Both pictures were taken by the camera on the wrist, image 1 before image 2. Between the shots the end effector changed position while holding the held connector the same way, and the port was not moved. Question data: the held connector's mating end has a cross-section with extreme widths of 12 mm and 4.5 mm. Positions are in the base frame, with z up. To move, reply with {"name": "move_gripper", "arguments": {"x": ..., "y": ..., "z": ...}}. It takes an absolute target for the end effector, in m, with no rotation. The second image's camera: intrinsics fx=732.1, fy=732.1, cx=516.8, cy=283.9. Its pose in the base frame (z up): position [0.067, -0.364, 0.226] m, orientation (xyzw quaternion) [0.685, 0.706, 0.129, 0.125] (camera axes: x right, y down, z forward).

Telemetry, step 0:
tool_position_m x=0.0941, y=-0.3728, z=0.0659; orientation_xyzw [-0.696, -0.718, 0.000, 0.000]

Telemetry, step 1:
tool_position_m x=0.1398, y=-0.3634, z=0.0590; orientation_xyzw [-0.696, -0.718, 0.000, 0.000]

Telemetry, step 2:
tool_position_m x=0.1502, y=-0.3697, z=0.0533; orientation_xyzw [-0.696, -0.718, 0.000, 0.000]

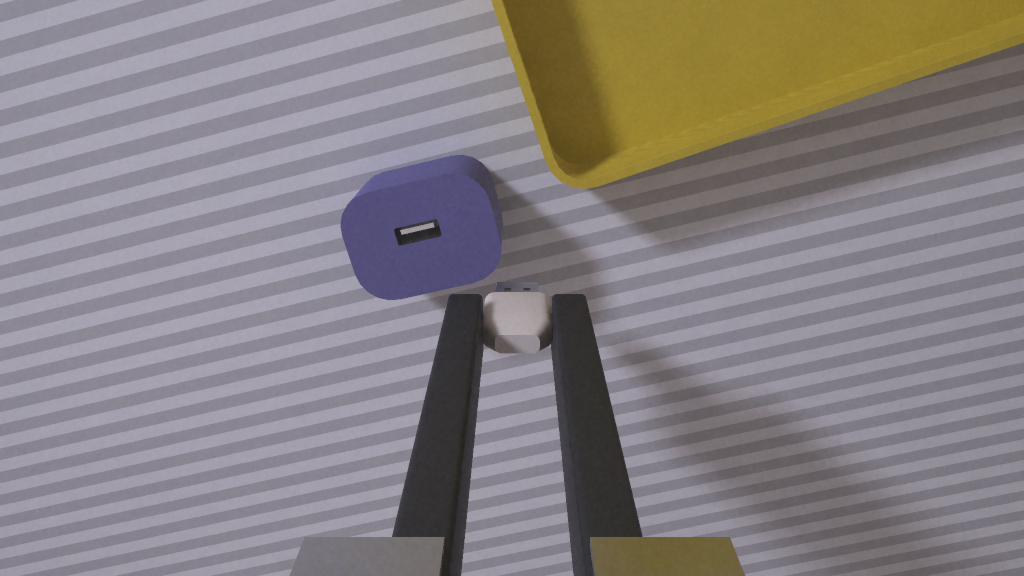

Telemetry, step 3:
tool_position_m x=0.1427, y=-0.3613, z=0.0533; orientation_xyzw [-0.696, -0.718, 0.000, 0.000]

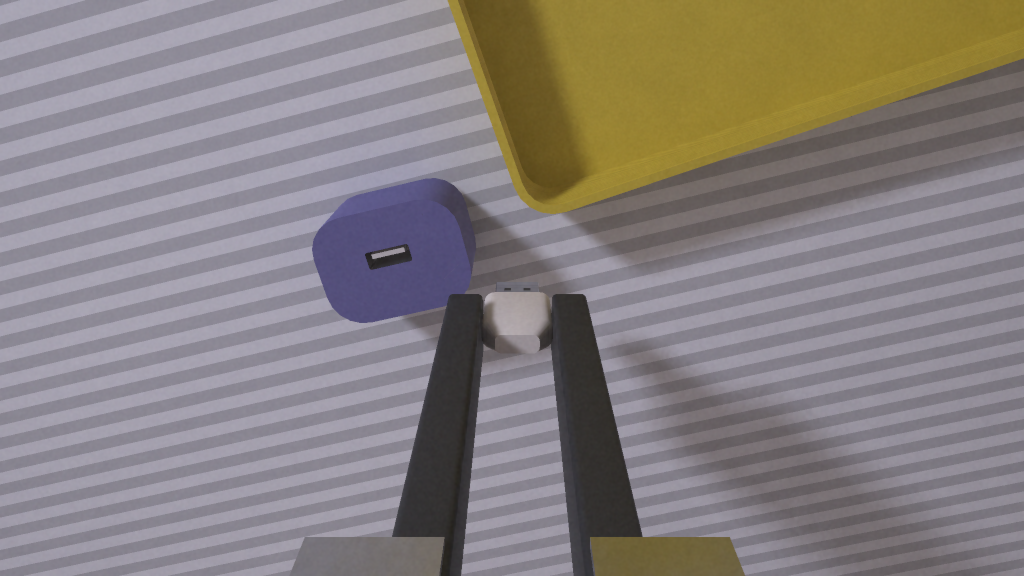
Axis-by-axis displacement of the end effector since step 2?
x=-0.0075, y=0.0084, z=0.0000
